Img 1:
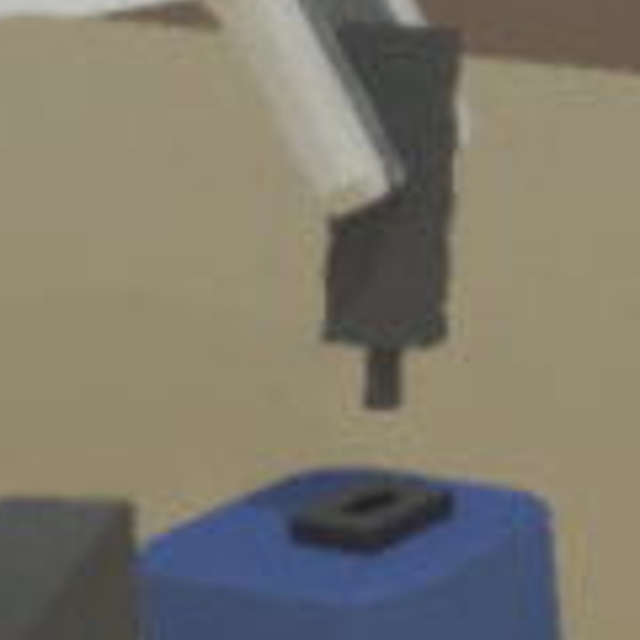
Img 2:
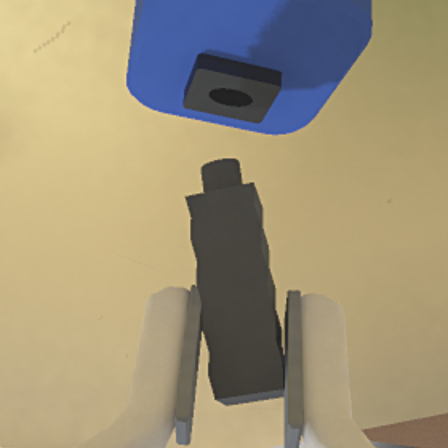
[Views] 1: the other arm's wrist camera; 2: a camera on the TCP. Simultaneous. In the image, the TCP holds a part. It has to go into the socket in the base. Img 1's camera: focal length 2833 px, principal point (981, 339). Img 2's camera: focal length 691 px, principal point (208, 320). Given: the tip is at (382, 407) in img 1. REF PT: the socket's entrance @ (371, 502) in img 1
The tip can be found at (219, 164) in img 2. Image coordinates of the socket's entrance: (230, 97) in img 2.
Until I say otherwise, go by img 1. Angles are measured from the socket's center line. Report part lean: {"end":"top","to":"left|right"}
{"end":"top","to":"right"}
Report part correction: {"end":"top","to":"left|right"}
{"end":"top","to":"left"}
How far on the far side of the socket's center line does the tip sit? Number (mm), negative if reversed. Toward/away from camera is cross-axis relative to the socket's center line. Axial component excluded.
-1.9
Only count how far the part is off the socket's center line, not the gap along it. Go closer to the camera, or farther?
Farther.
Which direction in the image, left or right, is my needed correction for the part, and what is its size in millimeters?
Left, 1.7 mm
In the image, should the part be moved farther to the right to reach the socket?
No
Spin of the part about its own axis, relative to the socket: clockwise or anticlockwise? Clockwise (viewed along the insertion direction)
Anticlockwise
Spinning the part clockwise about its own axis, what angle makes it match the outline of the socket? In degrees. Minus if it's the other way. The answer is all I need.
27
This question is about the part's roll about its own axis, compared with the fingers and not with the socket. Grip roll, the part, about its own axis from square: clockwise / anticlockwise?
Anticlockwise
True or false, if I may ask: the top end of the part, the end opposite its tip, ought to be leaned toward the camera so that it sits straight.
True
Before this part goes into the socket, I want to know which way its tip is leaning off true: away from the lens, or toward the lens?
Toward the lens
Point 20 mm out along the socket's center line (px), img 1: (347, 272)
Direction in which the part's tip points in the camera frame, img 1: [-0.07, 0.99, 0.10]
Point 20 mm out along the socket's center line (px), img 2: (221, 234)
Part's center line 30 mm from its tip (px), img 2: (251, 385)
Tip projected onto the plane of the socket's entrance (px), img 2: (223, 107)
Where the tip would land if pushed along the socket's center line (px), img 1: (392, 507)
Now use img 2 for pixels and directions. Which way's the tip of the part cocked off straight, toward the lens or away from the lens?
Toward
